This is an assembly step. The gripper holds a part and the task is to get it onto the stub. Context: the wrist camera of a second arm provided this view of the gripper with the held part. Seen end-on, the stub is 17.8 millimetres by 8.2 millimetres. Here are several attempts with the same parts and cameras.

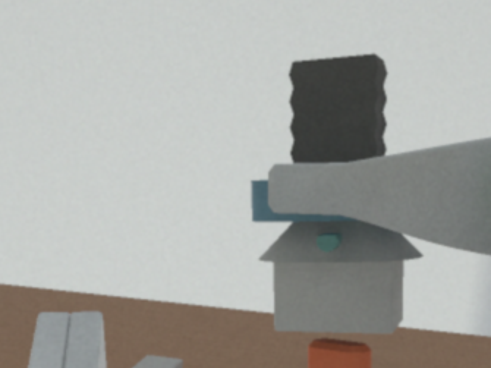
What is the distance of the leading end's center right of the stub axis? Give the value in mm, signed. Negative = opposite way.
0
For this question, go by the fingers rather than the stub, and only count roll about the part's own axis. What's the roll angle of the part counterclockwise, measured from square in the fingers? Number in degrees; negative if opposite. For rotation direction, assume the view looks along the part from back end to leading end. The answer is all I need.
12
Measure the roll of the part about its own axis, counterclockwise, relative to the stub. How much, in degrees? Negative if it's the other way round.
24
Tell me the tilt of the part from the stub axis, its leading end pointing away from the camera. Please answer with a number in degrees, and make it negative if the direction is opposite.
1
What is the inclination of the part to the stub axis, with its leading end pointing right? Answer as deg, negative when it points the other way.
0
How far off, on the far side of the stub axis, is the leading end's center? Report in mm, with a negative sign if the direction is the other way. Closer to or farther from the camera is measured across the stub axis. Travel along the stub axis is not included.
0
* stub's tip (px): (339, 342)

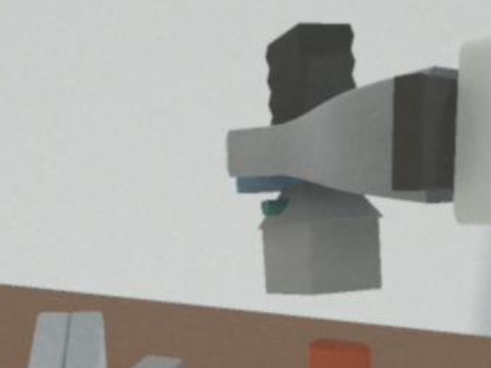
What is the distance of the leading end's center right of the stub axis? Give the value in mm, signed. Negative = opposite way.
-5
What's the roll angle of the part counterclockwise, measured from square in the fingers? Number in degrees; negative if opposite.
-27
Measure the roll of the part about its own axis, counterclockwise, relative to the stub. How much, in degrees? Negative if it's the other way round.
-27
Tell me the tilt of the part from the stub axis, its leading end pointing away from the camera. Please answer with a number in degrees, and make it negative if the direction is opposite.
-4
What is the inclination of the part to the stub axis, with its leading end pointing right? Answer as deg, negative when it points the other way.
3
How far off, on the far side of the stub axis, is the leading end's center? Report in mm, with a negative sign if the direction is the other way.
4
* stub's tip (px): (339, 342)

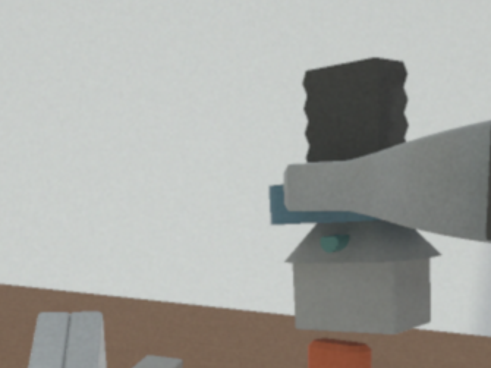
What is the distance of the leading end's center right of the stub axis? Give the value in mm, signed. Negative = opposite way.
6
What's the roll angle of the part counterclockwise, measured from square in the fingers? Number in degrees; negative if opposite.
0
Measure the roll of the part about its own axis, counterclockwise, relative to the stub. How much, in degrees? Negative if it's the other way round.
4
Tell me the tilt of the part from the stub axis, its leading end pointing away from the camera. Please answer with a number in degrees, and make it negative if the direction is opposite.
-1
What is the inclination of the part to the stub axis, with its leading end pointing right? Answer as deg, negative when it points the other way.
2
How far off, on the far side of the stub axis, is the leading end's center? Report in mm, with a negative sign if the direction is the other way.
3
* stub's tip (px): (339, 342)

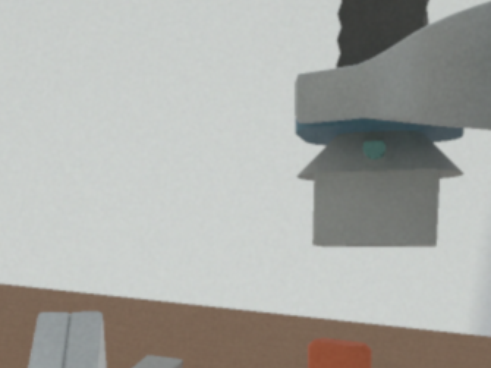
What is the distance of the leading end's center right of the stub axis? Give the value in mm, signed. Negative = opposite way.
9
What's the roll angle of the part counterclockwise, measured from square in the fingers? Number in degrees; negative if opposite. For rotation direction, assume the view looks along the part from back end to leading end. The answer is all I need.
28
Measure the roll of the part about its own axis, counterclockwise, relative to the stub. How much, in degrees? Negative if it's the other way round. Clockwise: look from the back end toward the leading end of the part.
28
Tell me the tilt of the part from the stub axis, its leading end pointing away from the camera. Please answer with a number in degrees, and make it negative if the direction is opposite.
-5
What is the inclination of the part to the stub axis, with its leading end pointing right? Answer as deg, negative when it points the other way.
-1
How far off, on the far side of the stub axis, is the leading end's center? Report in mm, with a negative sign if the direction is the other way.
5
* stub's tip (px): (339, 342)

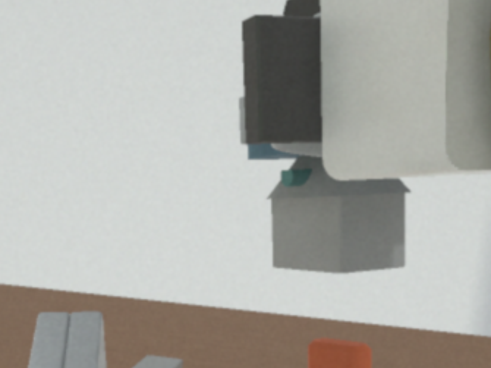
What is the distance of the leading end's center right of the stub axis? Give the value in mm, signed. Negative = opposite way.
-1
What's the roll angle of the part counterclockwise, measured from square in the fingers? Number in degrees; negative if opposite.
6
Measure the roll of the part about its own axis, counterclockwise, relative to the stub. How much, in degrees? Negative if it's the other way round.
-17
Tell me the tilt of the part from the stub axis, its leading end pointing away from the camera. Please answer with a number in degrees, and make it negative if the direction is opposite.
-1
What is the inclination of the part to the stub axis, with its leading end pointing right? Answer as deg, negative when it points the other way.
1
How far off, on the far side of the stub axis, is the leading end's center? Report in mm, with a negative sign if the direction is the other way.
-2
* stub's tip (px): (339, 342)

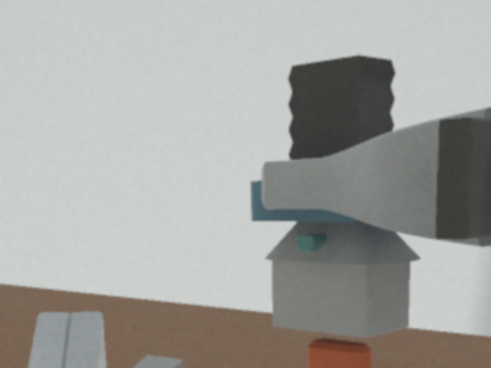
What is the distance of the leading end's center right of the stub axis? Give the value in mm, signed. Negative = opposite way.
0
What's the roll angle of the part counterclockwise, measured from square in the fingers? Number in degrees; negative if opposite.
0
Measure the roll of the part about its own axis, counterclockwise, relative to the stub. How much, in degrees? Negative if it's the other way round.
0
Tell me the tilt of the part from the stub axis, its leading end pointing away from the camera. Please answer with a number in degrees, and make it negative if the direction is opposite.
0
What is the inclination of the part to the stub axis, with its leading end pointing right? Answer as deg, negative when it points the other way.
0
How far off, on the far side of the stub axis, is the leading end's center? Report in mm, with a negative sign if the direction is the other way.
0
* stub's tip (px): (339, 342)
